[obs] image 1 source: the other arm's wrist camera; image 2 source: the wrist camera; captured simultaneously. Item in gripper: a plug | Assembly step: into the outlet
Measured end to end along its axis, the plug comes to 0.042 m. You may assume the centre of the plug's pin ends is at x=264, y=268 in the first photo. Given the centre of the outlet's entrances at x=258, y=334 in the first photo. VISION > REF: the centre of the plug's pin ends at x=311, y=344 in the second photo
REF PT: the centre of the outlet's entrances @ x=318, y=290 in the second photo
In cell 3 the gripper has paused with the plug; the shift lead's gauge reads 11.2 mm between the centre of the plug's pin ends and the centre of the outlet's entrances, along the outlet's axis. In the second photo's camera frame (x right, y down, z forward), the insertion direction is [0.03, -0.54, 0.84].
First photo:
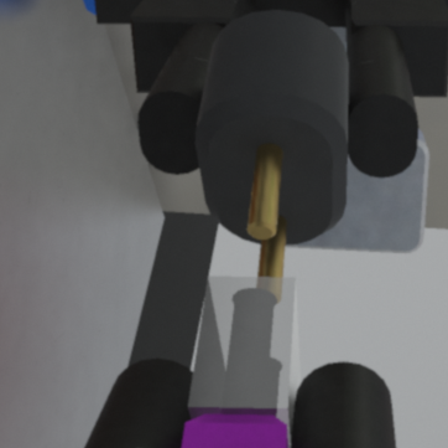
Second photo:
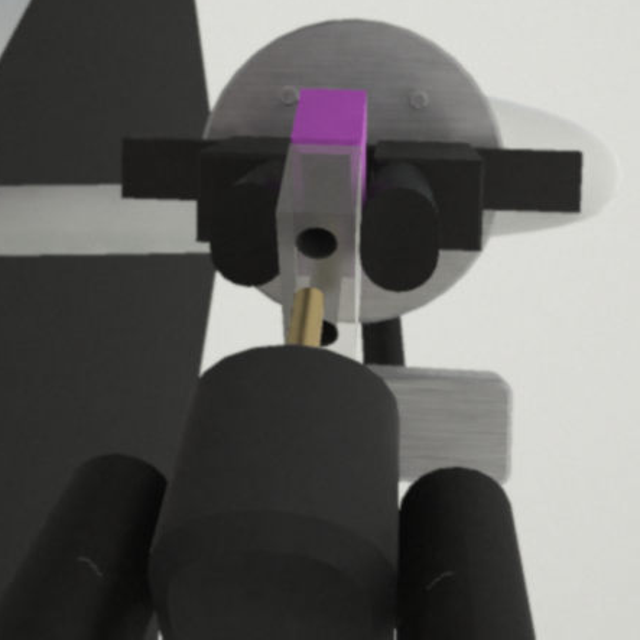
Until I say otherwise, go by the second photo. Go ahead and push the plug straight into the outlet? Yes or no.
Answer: Yes. It's lined up and straight, so slide it straight in.
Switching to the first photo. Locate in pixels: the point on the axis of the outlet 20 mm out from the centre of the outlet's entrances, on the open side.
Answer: x=269, y=222
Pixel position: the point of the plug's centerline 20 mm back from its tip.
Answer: x=274, y=170
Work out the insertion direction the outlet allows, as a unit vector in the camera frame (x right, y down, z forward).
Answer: [-0.01, 0.68, -0.73]
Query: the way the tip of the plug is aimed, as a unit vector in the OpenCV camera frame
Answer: [-0.01, 0.68, -0.73]
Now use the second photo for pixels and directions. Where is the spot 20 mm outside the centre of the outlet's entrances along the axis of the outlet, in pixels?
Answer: x=305, y=392
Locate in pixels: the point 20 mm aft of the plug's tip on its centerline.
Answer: x=296, y=463
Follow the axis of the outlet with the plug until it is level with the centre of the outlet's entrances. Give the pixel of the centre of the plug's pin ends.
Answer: x=318, y=290
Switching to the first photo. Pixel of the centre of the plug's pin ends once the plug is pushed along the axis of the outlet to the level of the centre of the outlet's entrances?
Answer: x=258, y=334
